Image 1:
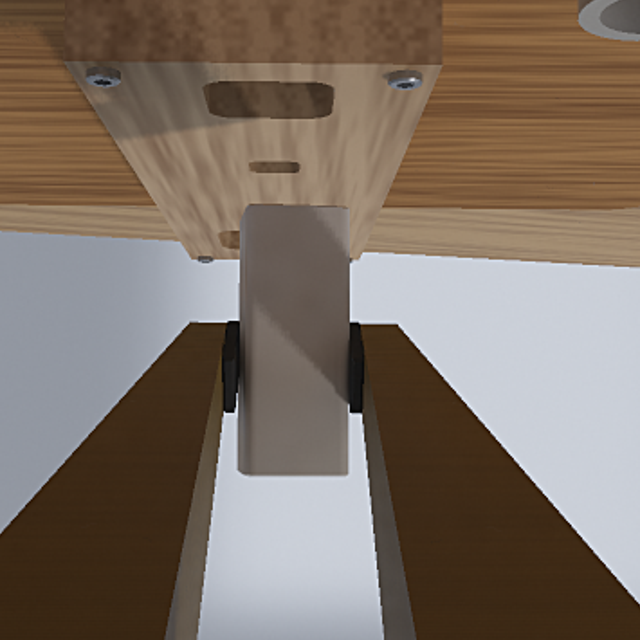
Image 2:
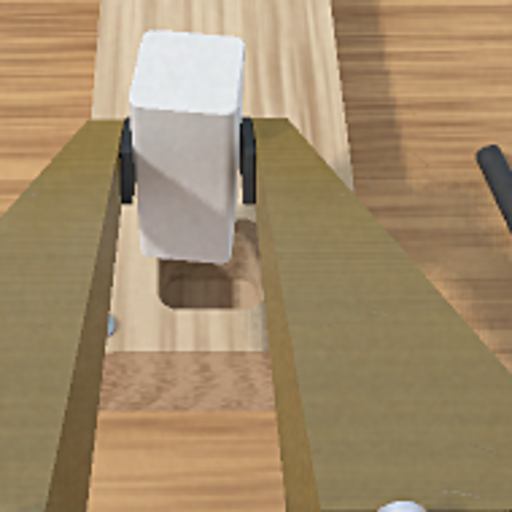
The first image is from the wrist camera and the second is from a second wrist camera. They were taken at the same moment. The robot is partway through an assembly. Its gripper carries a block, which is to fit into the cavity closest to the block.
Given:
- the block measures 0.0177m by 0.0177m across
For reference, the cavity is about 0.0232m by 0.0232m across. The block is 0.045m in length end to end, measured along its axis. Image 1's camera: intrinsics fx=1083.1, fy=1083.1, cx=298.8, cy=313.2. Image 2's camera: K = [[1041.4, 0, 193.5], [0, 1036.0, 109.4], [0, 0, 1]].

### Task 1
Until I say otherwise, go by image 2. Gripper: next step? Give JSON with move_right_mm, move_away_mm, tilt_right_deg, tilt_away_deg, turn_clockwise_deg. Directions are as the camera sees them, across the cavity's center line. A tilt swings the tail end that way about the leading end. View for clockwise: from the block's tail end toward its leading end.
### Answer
{"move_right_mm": 4.4, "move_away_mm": 4.5, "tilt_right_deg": 0, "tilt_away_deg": 0, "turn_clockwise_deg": -7}

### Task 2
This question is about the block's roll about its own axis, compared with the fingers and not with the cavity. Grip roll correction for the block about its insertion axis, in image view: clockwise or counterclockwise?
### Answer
counterclockwise

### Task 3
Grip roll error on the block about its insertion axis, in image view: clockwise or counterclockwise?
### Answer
clockwise

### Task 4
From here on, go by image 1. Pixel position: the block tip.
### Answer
[293, 214]

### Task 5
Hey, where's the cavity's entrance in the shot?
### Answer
[269, 101]

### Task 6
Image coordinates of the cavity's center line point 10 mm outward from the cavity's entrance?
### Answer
[269, 155]

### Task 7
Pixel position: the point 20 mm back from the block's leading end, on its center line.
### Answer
[292, 327]

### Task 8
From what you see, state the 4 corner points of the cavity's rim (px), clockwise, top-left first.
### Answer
[200, 80], [336, 82], [331, 119], [210, 117]

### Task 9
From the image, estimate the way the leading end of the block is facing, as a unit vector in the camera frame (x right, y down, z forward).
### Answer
[0.01, -1.00, 0.09]

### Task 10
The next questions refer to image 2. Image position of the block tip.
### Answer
[190, 223]

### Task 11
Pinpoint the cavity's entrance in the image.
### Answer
[211, 262]

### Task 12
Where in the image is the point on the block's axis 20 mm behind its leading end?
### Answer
[189, 162]

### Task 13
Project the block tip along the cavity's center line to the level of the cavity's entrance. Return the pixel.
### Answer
[190, 280]

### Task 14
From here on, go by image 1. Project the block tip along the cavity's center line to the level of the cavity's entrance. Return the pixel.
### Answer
[294, 94]

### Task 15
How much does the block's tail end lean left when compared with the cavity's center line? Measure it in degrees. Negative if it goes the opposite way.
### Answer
0
